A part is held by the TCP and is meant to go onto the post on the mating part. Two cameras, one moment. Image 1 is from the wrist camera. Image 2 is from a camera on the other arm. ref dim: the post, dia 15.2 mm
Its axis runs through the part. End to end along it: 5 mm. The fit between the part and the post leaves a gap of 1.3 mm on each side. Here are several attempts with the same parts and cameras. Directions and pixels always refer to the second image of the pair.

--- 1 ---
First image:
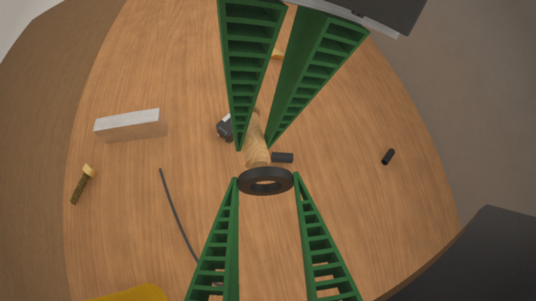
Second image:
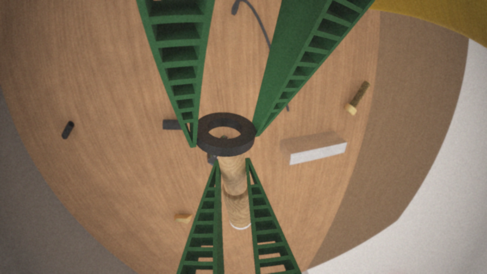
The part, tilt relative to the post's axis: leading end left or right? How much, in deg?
left, 10 deg
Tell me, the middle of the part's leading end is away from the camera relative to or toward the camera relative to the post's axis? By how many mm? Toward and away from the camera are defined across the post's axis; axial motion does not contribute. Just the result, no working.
toward, 0.4 mm
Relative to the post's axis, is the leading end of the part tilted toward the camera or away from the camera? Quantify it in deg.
toward, 2 deg
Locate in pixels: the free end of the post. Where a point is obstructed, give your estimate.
(230, 147)

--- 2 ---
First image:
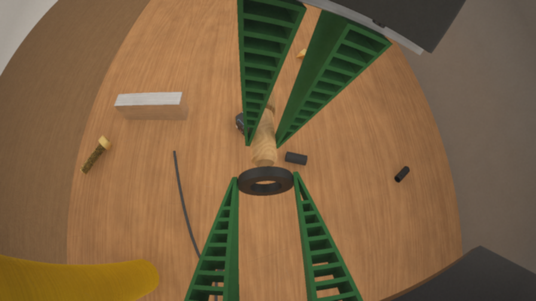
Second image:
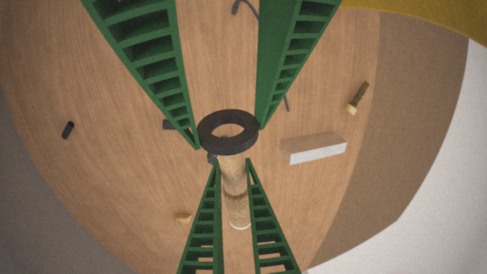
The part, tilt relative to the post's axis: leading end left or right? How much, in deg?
0 deg
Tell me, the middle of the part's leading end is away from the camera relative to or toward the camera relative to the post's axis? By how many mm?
0.0 mm
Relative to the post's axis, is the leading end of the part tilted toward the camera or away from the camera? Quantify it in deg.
0 deg
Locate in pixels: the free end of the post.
(230, 147)
